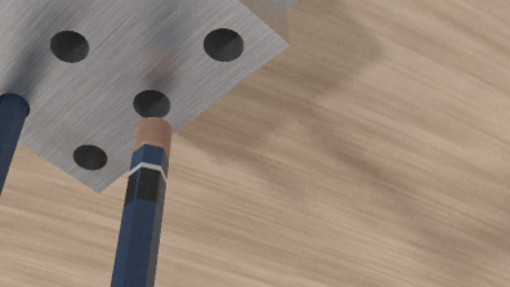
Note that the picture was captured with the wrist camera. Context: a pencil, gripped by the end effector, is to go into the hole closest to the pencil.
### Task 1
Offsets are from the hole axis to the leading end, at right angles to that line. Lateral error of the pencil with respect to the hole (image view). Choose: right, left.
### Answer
Right
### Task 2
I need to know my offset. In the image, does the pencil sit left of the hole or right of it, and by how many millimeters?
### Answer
Right of it, 2 mm
